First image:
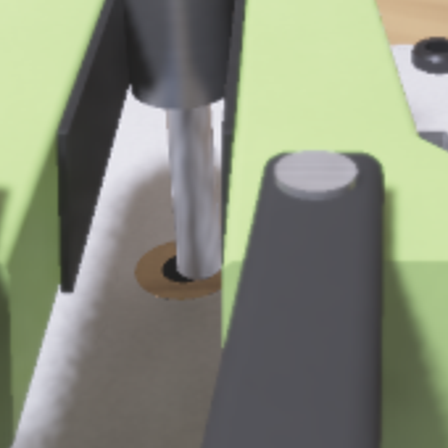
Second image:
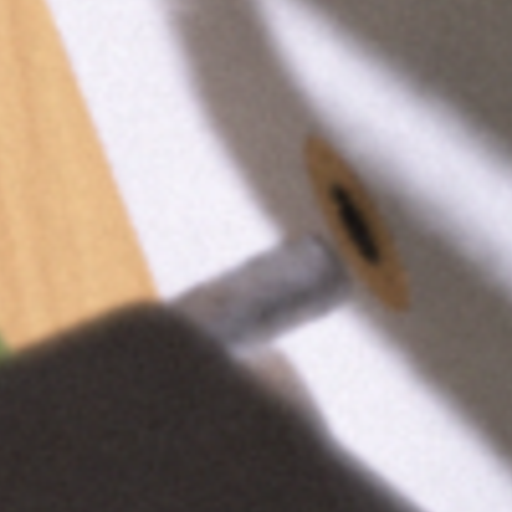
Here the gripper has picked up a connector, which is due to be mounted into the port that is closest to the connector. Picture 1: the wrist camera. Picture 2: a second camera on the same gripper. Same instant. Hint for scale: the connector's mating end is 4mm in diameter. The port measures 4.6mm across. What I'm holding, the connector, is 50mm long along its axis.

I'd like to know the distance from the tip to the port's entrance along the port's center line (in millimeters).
2.7
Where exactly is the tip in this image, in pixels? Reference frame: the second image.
(335, 263)
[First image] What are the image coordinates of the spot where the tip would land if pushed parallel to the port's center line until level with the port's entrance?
(201, 298)
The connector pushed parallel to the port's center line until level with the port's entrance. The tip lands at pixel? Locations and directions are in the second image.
(393, 236)
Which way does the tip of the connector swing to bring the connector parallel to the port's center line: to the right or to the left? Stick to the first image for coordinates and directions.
left
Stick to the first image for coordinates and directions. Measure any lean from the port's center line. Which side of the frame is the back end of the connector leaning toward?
Left
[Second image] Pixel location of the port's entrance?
(355, 224)
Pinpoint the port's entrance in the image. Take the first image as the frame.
(186, 268)
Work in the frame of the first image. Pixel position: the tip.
(200, 271)
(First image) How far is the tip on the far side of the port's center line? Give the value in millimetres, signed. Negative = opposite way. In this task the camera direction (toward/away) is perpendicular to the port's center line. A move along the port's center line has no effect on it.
-4.7
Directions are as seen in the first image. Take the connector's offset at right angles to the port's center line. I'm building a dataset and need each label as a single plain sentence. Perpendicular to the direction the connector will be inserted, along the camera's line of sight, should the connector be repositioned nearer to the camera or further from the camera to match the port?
It should be repositioned further from the camera.
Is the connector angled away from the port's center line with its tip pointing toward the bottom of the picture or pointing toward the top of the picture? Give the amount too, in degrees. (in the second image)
2° up
